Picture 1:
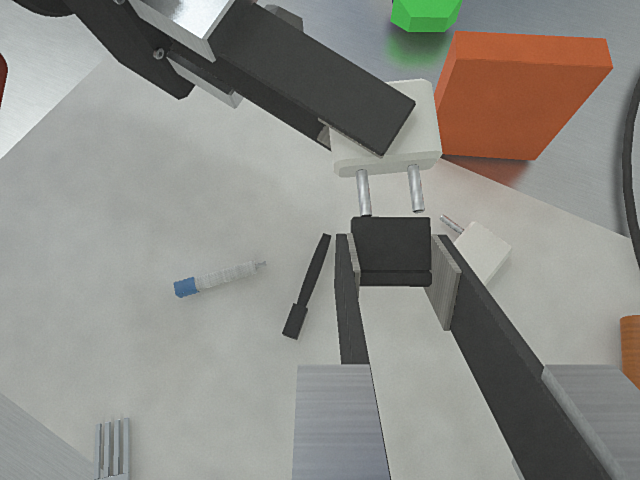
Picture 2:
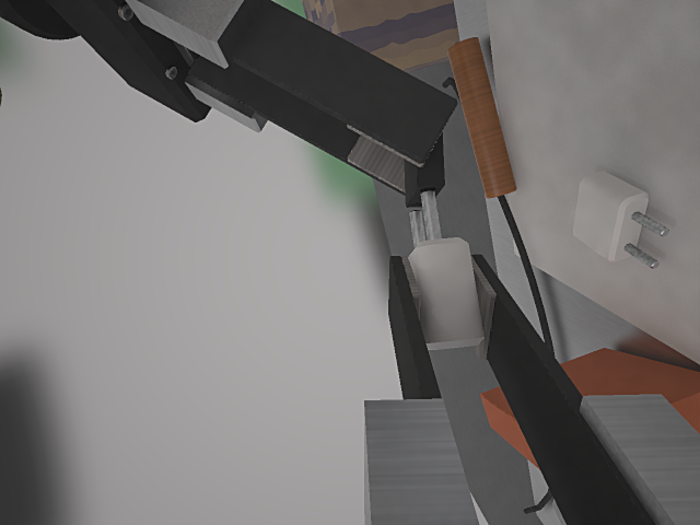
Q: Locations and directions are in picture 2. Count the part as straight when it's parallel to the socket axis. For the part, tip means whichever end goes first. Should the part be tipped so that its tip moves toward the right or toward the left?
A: Its tip should move toward the right.
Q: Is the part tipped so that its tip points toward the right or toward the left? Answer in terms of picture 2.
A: Its tip points toward the left.
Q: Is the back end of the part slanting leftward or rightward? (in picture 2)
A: It slants rightward.
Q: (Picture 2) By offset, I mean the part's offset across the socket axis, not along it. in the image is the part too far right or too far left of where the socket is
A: too far left
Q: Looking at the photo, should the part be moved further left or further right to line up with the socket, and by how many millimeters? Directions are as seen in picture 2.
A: Further right, 1 mm
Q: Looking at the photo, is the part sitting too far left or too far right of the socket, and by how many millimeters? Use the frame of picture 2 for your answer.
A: Too far left, 1 mm
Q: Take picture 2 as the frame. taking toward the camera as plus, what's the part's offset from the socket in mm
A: -1 mm
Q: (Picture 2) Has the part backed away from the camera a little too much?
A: Yes
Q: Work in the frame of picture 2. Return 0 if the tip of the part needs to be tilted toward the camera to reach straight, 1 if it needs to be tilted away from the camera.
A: 0
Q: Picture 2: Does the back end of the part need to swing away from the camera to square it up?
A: Yes
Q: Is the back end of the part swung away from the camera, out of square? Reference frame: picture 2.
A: No
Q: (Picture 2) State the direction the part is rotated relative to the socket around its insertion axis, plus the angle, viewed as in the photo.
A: clockwise, 3.1°
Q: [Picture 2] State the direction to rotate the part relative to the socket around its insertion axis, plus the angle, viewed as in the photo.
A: counterclockwise, 3.1°
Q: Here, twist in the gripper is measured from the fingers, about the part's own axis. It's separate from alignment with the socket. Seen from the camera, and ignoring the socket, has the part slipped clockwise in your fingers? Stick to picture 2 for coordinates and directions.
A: Yes
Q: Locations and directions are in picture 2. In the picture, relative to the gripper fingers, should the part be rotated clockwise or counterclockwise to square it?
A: It should be rotated counterclockwise.
